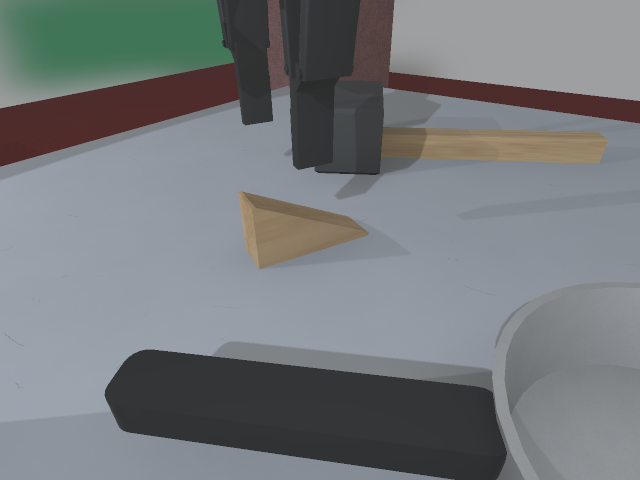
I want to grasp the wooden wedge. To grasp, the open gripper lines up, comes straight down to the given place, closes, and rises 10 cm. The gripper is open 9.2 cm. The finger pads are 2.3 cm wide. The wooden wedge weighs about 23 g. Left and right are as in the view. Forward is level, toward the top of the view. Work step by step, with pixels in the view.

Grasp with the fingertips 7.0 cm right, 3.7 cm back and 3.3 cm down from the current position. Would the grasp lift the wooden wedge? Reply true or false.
Open fingertips: [350, 180] and [431, 237]
Their height above the table: 1.5 cm
Way in: clear.
Between the pads: nothing. They close 3.0 cm to the side of it.
Answer: false
